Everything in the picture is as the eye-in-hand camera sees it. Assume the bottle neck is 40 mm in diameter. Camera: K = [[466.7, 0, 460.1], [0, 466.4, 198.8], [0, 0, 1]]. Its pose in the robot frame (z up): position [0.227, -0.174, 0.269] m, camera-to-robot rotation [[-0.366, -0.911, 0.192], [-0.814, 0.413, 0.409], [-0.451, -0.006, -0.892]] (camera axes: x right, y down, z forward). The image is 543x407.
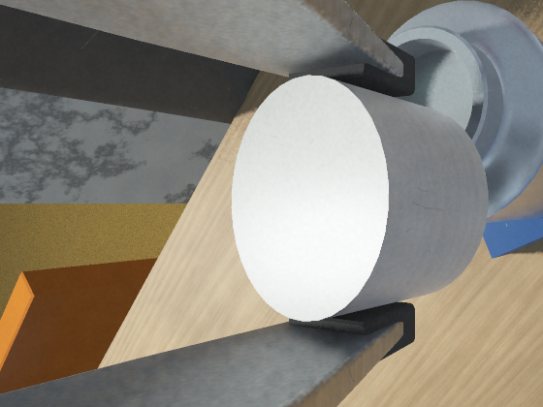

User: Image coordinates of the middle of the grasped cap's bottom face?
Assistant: (408, 200)
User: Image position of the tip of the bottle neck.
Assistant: (415, 102)
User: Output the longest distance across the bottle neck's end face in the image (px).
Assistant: 151 px
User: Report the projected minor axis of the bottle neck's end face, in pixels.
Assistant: 124 px
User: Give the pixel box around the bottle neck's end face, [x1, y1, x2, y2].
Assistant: [356, 27, 483, 177]
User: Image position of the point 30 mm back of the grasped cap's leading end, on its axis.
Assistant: (300, 197)
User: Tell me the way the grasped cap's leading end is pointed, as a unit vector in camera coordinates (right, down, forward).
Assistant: [0.56, 0.02, 0.83]
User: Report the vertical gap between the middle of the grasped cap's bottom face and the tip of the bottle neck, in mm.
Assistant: 9.0 mm
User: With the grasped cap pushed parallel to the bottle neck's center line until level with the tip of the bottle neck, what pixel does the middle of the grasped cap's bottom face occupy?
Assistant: (427, 200)
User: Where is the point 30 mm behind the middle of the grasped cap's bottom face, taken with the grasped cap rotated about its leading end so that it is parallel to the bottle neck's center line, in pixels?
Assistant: (315, 200)
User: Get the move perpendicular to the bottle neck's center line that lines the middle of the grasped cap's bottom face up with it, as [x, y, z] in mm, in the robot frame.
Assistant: [24.5, -7.0, 0.0]
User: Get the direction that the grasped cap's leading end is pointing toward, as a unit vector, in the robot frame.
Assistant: [-0.07, -0.11, -0.99]
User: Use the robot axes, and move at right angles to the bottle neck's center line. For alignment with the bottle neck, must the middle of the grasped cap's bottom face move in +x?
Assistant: Yes
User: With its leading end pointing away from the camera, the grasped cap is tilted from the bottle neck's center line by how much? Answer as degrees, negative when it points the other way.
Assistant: -7
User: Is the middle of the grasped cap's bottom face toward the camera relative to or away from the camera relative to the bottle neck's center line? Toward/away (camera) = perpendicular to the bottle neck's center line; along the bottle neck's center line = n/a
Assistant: Toward
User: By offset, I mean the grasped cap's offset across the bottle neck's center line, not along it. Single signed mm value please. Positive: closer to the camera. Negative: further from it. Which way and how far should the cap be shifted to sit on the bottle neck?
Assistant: -8.7
